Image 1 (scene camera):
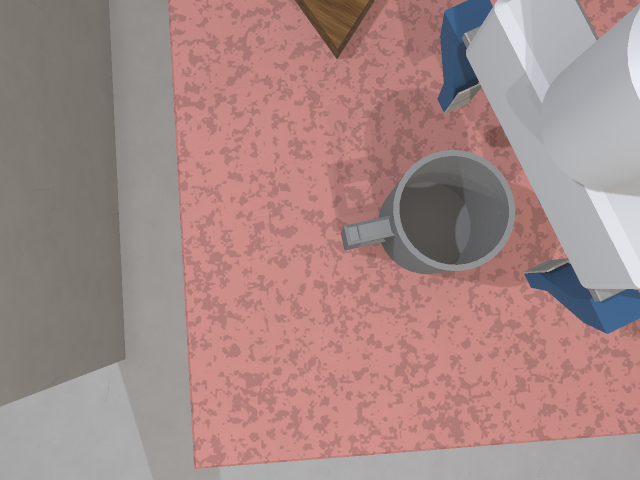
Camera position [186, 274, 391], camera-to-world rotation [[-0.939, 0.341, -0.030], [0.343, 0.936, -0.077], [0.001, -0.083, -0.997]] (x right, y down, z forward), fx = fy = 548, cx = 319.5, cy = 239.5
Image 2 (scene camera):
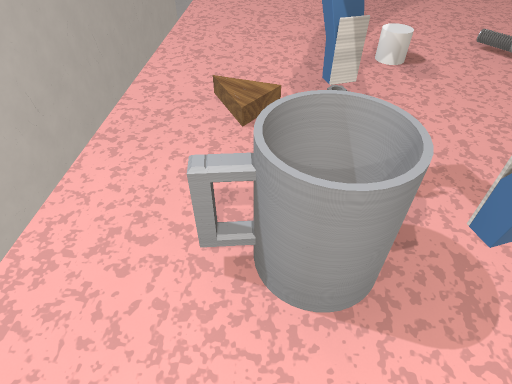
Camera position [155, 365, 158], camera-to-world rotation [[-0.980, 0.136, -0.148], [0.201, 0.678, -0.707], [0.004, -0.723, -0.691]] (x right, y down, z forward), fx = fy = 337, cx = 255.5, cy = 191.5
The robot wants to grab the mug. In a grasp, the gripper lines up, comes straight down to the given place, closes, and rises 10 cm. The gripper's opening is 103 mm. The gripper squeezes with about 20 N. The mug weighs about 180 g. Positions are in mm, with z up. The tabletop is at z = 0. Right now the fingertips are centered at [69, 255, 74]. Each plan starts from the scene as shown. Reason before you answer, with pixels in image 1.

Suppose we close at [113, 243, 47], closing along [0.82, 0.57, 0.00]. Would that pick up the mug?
Open fingertips: [363, 266] and [455, 134]
Their height above the table: 47 mm
Way in: clear.
The fingers overlap it by 35 mm from their tips.
Width at the pads: 63 mm
Once gripped, the pads press on it about 20° from head-on.
Weight: about 180 g
Center of mass: [427, 221], 19 mm horizontally from the middle of where it's gripped
The pads can hold that.
Answer: Yes

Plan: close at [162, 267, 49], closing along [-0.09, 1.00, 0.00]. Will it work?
Open fingertips: [316, 187] and [386, 336]
Their height above the table: 49 mm
Way in: clear.
The fingers overlap it by 21 mm from their tips.
Width at the pads: 11 mm
Once gripped, the pads press on it head-on.
Weight: about 180 g
Center of mass: [427, 221], 54 mm horizontally from the middle of where it's gripped
The pads can hold that.
Answer: Yes

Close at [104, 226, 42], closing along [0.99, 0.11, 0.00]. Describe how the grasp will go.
Open fingertips: [341, 206] and [483, 137]
Their height above the table: 42 mm
Way in: clear.
The fingers overlap it by 40 mm from their tips.
They meet a corner or a slope.
That's too steep for friction to hold.
Answer: It slips out as the fingers close.
